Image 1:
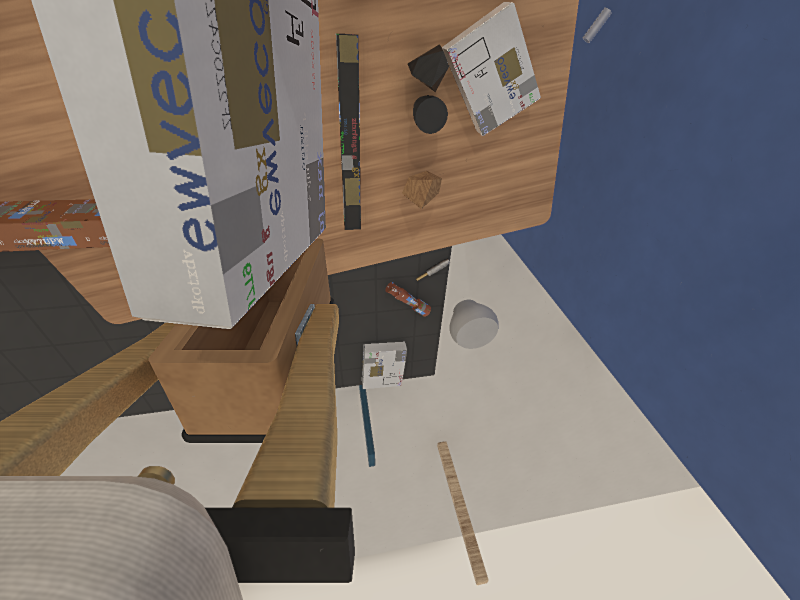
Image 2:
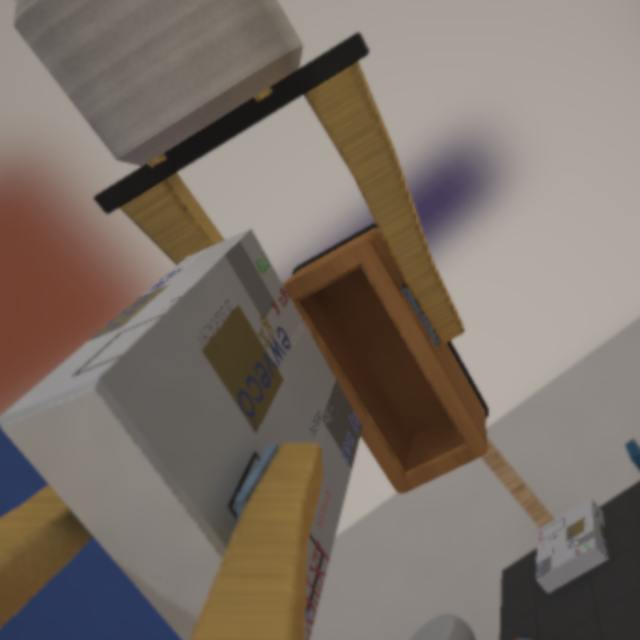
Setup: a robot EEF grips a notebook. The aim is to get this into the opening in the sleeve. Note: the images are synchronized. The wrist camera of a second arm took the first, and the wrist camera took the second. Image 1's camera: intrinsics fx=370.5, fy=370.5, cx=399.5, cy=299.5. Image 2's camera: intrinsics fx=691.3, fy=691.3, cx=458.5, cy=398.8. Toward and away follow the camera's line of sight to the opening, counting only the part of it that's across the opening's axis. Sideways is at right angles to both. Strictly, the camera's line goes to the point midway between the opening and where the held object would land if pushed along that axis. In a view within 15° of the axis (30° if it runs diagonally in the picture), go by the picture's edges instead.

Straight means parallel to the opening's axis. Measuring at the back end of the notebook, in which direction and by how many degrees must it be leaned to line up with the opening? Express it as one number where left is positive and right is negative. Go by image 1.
+6°

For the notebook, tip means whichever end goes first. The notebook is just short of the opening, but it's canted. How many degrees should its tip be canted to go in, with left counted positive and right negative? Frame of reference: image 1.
-6°

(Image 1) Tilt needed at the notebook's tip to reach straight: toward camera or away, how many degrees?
Away, 5°

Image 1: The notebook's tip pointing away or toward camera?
toward

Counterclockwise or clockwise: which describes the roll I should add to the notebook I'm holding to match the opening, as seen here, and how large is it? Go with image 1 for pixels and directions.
Counterclockwise, 6°.

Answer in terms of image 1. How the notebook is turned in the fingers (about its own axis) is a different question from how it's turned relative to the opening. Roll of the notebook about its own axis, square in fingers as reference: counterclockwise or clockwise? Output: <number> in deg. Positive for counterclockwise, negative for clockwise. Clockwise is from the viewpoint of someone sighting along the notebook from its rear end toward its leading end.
22

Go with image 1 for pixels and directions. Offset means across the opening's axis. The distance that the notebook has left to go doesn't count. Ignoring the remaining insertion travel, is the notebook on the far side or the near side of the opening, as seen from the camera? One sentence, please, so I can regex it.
It is on the near side.

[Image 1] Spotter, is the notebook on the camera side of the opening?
Yes

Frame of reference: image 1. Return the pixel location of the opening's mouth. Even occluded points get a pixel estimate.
(256, 285)

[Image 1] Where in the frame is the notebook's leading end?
(257, 264)

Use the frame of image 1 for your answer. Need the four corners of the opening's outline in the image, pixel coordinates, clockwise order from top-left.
(255, 244), (306, 244), (258, 347), (179, 347)

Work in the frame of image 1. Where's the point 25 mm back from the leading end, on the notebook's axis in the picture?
(244, 166)

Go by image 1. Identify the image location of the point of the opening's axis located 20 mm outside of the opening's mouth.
(243, 235)

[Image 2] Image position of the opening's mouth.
(384, 376)

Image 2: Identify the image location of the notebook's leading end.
(281, 345)

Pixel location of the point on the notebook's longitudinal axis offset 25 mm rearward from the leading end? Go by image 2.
(258, 386)

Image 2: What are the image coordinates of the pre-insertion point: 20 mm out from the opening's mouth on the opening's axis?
(377, 398)

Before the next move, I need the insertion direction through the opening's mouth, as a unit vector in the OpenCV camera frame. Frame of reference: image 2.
[0.01, -0.37, 0.93]

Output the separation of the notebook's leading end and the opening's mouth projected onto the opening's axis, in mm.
24.2

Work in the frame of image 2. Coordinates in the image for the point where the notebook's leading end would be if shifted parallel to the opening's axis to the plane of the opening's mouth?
(300, 323)

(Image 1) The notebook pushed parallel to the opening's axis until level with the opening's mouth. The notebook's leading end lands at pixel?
(274, 334)

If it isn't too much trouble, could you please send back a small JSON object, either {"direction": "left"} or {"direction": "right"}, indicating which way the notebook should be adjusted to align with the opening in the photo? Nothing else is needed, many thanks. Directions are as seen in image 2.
{"direction": "right"}
